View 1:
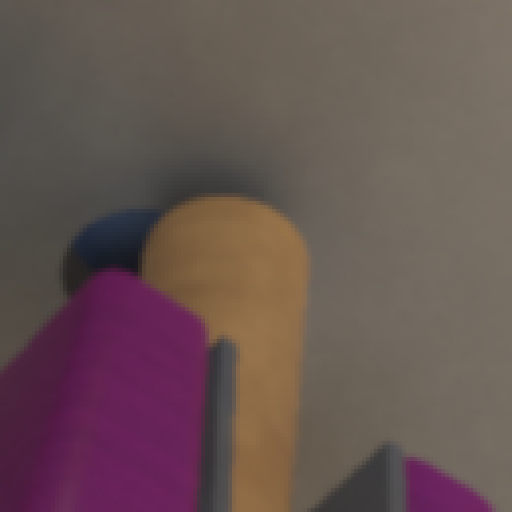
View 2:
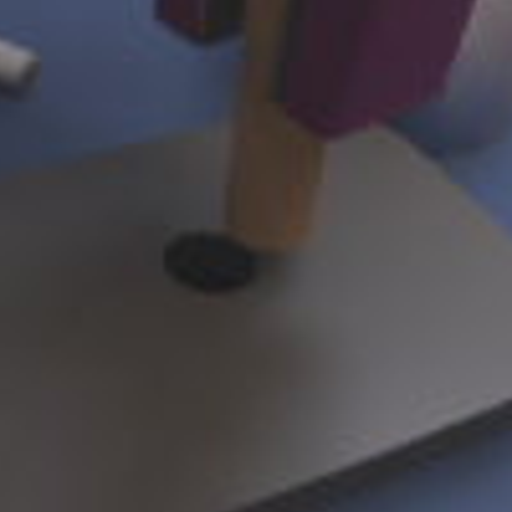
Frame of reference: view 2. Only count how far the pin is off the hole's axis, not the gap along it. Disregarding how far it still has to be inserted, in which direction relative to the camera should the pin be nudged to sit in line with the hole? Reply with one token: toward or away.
toward
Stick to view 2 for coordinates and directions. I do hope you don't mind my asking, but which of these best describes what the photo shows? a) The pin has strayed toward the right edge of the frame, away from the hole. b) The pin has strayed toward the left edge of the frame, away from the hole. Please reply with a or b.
a
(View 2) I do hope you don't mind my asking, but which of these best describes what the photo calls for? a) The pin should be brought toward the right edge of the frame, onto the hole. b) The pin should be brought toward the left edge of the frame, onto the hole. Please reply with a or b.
b
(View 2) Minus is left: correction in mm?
-5.8 mm
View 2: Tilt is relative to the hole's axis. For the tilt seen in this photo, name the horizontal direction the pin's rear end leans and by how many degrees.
Left, 2°
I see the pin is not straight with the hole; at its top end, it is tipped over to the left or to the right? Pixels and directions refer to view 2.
It is tipped to the left.
